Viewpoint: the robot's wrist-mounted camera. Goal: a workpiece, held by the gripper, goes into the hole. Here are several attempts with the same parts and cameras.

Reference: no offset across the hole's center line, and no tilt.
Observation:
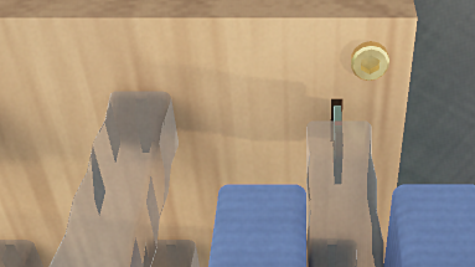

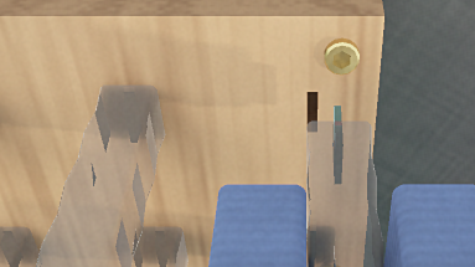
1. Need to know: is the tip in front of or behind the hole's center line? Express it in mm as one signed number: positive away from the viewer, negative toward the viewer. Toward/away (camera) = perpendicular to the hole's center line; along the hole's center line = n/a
-2.8
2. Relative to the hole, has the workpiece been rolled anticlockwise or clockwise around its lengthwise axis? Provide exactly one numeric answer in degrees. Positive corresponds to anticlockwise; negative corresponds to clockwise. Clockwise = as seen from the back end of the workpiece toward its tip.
0
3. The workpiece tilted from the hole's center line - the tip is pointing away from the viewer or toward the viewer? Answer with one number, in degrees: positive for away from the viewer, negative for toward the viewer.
0
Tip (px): (336, 124)
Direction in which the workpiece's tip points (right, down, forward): [0.00, -0.74, 0.68]
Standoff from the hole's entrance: 7.4 mm

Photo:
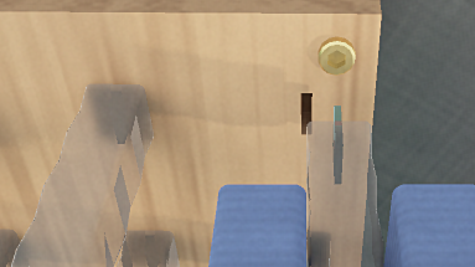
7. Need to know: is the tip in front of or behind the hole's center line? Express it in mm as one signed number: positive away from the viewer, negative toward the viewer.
-0.7
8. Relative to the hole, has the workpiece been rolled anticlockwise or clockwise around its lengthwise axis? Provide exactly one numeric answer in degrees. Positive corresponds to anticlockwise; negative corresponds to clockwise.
0
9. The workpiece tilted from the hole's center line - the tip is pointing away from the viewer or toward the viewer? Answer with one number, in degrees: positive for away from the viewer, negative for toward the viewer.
0
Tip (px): (336, 124)
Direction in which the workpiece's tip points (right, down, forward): [0.00, -0.74, 0.68]
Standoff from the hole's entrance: 3.6 mm

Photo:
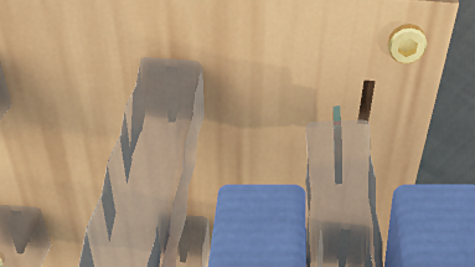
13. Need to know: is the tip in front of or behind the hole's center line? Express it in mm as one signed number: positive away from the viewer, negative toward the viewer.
1.3
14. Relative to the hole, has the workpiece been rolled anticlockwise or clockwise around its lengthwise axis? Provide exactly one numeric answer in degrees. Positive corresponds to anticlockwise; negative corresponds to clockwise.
7
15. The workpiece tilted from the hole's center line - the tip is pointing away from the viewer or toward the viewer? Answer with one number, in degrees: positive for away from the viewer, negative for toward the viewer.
0
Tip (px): (336, 124)
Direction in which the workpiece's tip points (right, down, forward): [0.00, -0.74, 0.68]
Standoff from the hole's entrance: 2.6 mm

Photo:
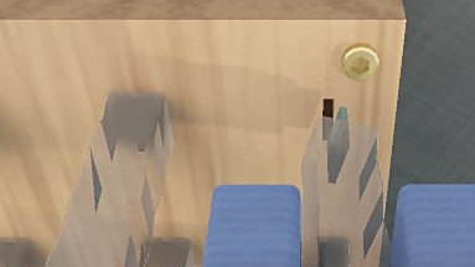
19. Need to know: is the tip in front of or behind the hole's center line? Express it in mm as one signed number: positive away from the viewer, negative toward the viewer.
-1.1
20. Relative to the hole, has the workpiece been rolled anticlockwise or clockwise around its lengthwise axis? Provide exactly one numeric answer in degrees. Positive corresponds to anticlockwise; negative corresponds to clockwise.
-16
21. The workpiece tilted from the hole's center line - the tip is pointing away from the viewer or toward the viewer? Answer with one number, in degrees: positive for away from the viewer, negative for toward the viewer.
0
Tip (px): (336, 124)
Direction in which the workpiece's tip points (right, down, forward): [0.00, -0.74, 0.68]
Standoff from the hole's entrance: 2.7 mm

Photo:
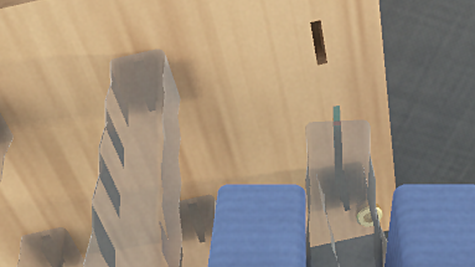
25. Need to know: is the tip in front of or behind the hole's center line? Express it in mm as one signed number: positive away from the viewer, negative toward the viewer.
4.2
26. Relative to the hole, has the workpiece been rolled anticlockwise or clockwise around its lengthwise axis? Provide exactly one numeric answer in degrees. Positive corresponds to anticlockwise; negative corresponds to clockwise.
-6
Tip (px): (336, 124)
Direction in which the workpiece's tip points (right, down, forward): [0.00, -0.74, 0.68]
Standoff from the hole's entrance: 15.4 mm

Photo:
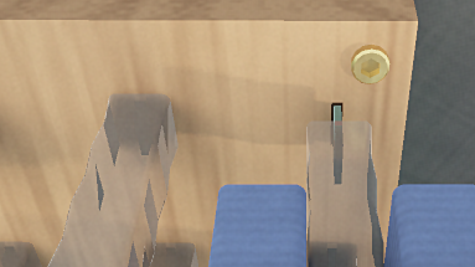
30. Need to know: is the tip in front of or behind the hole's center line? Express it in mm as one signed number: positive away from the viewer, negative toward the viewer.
0.0
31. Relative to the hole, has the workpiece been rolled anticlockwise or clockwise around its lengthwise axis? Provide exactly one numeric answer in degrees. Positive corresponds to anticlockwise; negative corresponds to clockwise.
0
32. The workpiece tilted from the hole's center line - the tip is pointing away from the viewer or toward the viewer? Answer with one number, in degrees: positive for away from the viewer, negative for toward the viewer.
0
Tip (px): (336, 124)
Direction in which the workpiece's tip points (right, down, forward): [0.00, -0.74, 0.68]
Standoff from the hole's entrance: 0.2 mm

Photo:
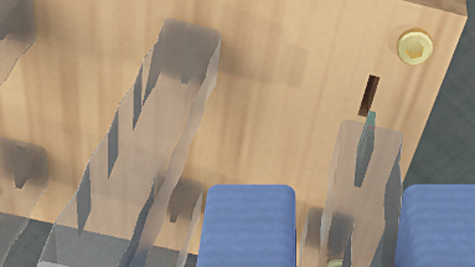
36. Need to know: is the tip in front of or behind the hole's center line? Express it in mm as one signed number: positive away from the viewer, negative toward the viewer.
0.0
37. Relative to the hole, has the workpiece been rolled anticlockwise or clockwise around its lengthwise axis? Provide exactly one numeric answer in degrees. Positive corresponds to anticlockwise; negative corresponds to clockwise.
0
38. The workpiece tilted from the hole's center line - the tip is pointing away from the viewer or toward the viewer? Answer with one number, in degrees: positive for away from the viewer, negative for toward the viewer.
0
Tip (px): (366, 129)
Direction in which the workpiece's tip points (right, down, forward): [0.10, -0.72, 0.69]
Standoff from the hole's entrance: 8.5 mm
